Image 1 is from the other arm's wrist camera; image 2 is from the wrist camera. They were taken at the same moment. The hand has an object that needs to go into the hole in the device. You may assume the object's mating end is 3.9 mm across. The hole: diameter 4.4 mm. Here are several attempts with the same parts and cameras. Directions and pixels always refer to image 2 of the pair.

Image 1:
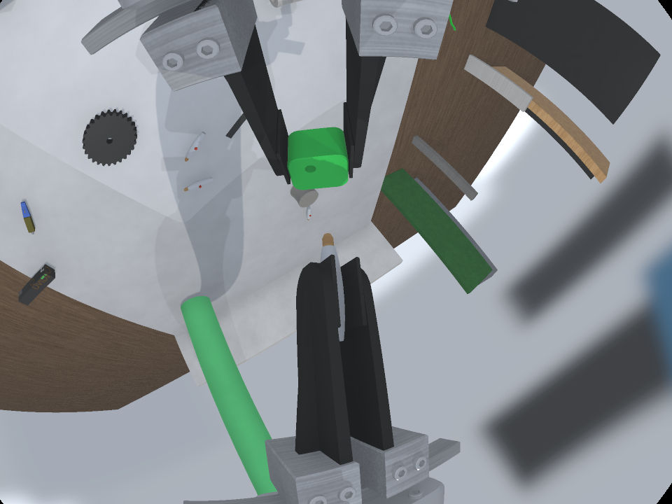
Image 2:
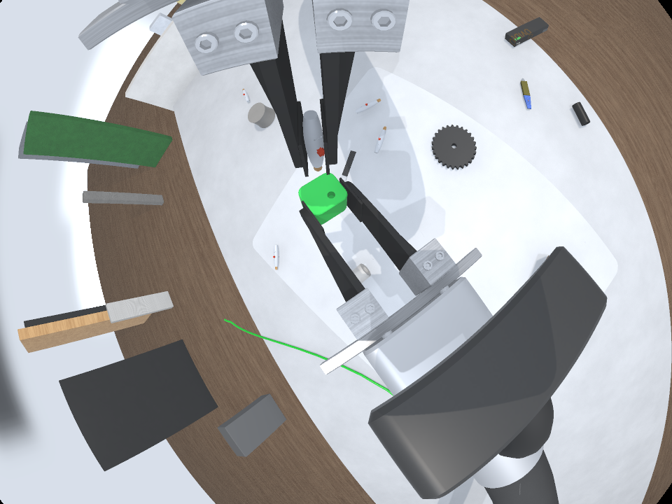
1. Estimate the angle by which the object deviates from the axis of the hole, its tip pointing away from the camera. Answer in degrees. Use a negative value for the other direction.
0
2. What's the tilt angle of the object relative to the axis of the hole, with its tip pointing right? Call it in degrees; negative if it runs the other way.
0
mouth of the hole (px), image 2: (331, 194)

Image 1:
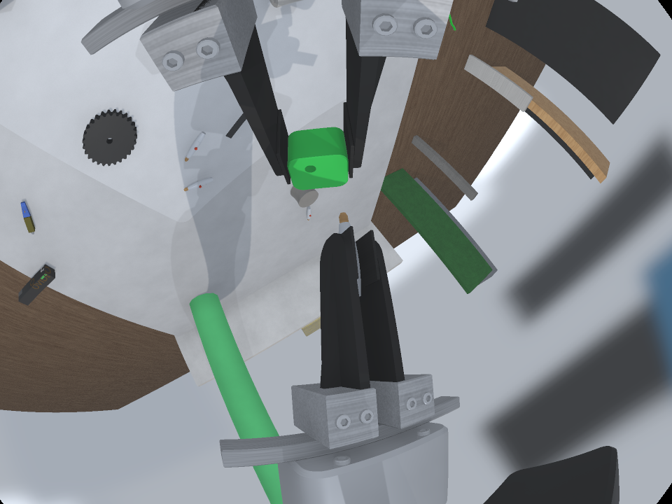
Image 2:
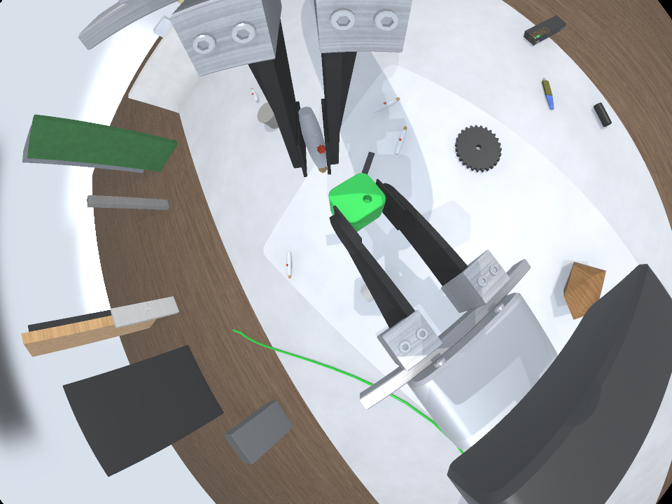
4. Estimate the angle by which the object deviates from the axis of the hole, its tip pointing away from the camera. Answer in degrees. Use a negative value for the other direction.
-4
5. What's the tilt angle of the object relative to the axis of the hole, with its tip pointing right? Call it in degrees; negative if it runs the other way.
6
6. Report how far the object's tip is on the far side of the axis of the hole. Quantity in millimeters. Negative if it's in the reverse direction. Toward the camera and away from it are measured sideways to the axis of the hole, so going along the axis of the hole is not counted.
9.0
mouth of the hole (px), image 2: (367, 198)

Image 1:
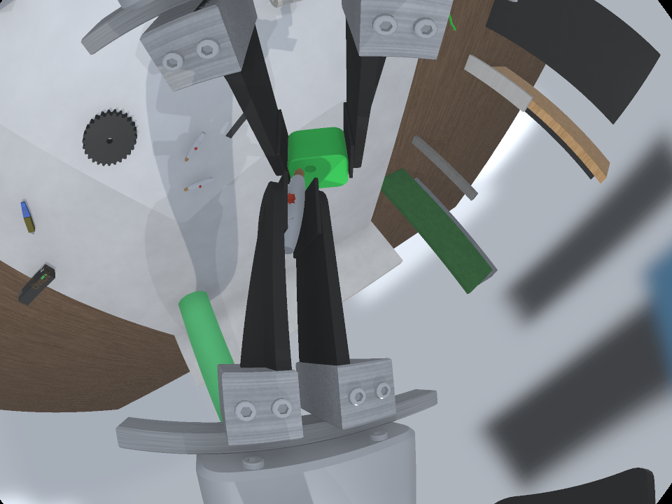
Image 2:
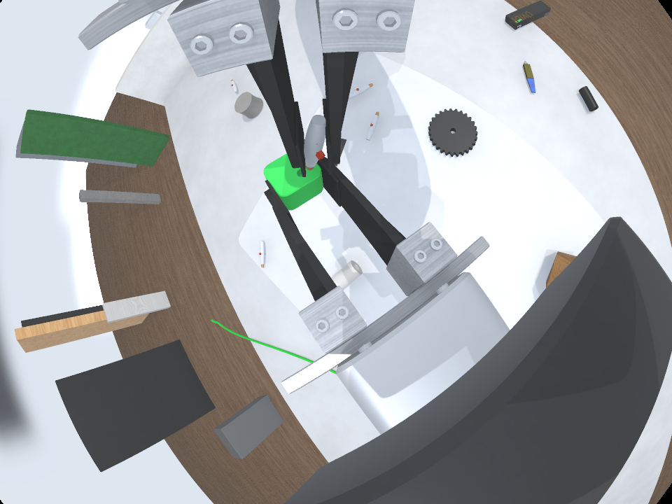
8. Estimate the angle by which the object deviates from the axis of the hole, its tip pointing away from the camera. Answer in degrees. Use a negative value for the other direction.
7
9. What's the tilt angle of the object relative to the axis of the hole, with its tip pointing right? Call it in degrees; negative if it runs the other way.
-10
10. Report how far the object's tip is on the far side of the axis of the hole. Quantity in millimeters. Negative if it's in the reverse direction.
1.2
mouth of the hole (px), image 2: (301, 172)

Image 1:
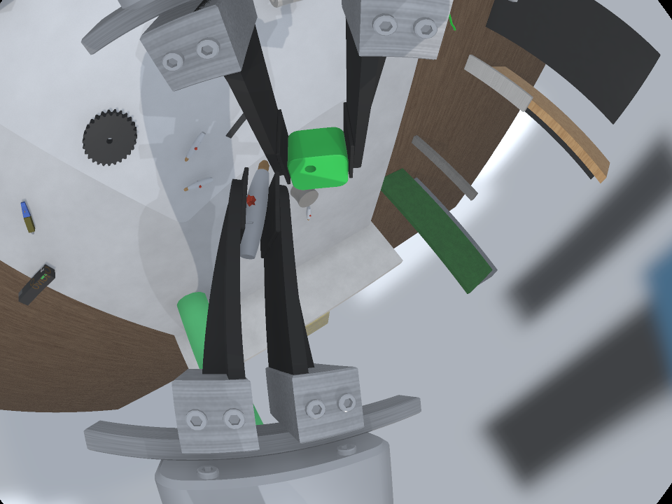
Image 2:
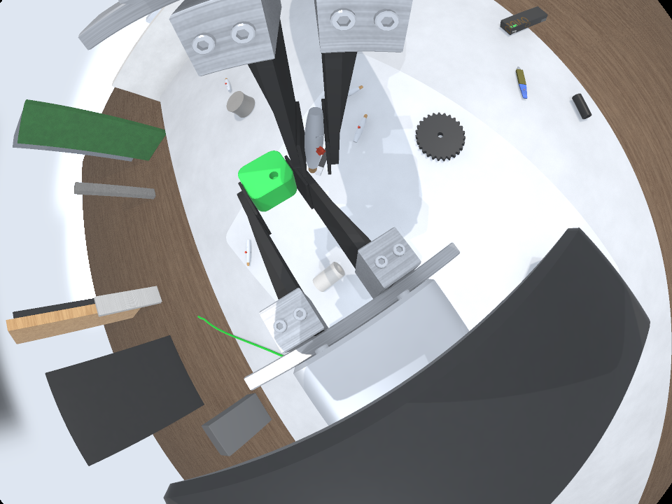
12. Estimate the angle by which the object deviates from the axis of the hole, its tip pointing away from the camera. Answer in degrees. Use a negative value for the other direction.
-3
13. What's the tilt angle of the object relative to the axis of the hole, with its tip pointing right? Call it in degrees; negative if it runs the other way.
-6
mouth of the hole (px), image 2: (273, 175)

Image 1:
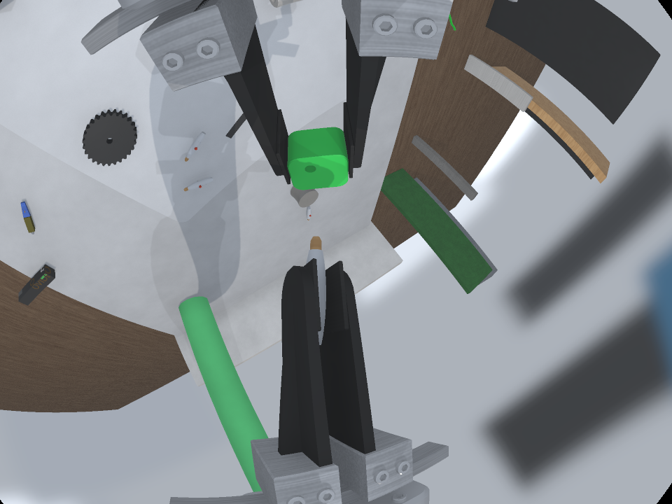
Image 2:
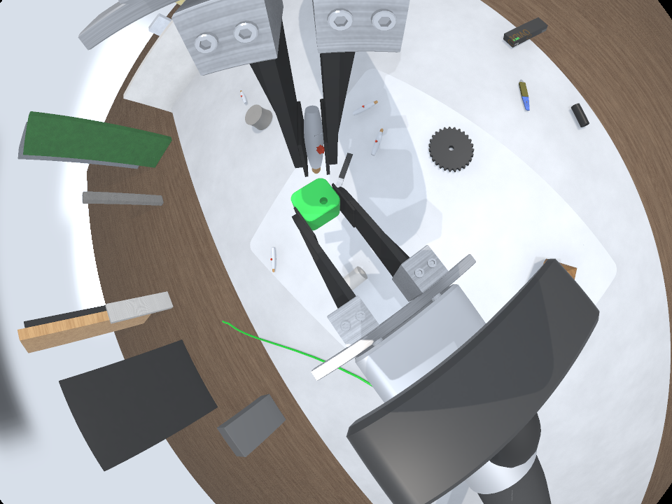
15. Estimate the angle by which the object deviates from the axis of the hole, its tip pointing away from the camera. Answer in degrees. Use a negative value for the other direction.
-6
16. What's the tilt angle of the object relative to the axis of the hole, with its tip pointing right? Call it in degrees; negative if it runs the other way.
-3
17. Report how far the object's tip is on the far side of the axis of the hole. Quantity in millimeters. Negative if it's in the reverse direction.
1.7
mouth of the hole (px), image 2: (323, 200)

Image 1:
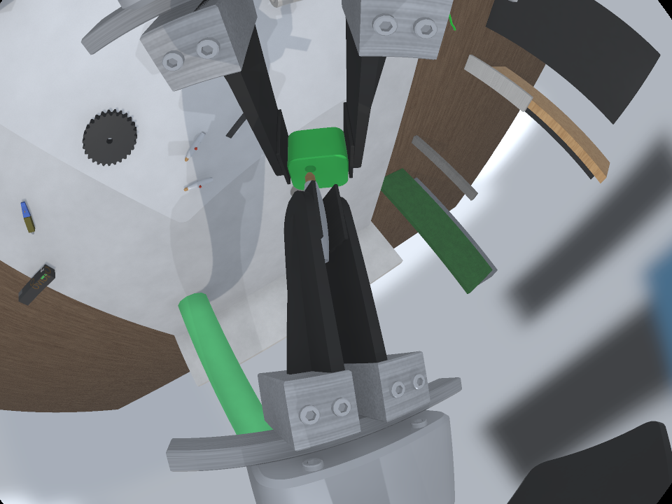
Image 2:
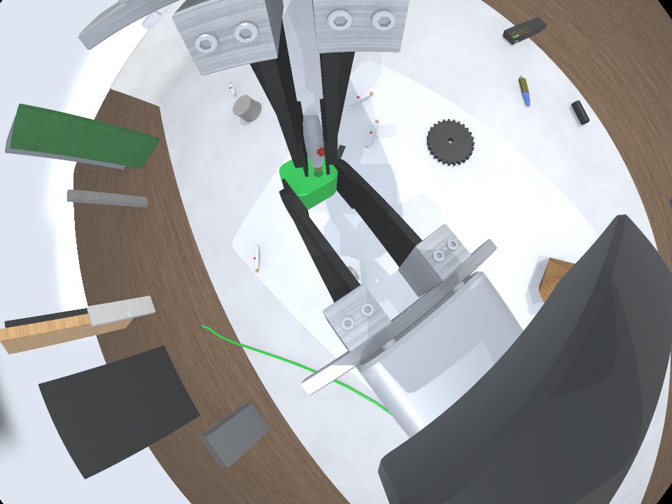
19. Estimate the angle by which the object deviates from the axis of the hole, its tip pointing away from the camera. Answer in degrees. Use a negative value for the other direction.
2
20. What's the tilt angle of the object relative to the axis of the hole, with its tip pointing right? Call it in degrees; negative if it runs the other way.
4
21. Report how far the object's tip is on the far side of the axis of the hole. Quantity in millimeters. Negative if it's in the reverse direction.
1.1
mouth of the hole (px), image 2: (318, 173)
